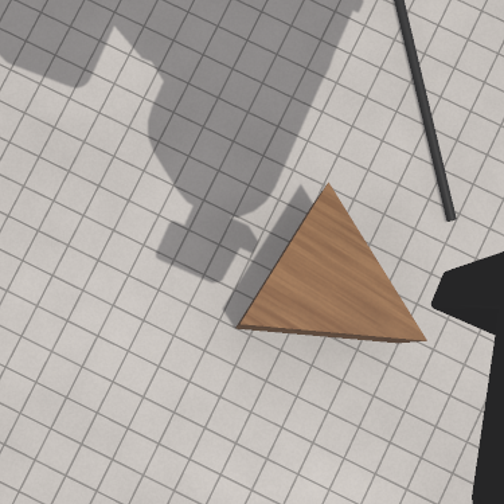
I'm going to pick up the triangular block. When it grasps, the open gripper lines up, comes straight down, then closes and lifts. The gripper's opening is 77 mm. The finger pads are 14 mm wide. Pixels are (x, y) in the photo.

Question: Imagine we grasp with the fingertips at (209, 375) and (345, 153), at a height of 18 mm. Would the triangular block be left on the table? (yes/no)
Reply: no
